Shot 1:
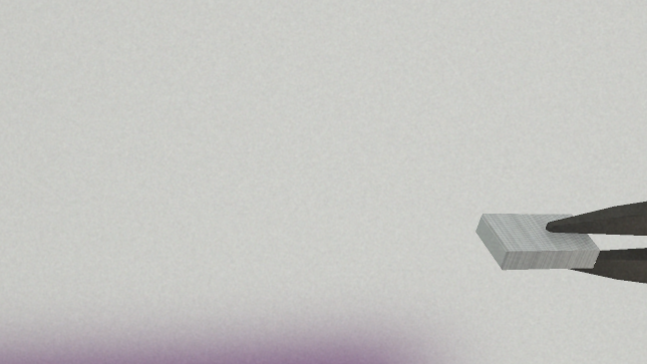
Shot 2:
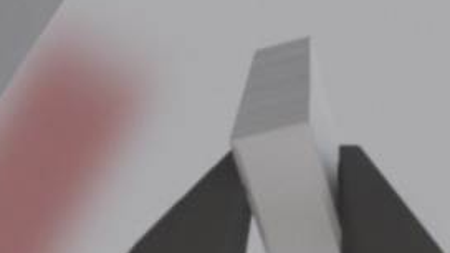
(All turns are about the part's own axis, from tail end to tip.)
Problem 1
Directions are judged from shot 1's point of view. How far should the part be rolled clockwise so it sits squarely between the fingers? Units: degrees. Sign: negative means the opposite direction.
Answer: -16
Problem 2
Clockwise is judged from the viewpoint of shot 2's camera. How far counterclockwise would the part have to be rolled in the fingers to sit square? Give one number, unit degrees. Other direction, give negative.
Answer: -16
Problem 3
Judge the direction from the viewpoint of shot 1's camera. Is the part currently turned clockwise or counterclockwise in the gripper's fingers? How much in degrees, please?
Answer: 16 deg clockwise
